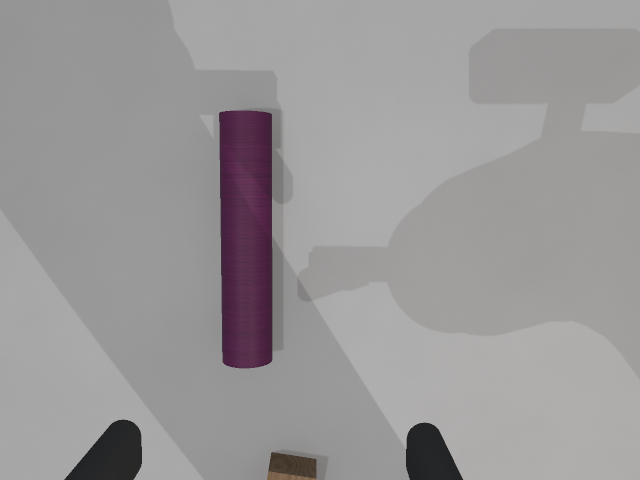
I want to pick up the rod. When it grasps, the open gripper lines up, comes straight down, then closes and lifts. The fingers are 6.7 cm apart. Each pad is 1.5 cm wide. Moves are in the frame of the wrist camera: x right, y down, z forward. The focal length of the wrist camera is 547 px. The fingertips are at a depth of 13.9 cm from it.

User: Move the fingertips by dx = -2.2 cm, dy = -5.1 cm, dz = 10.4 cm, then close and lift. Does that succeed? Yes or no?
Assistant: No

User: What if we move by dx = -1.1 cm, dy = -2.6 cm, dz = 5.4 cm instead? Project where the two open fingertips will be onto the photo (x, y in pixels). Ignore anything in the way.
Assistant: (161, 317) and (350, 319)

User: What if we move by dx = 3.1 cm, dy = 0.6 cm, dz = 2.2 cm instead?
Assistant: (270, 438) and (497, 440)

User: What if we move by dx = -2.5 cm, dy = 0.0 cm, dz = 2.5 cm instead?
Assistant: (87, 416) and (310, 418)

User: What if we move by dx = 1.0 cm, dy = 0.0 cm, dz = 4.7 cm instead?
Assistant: (215, 395) and (412, 397)
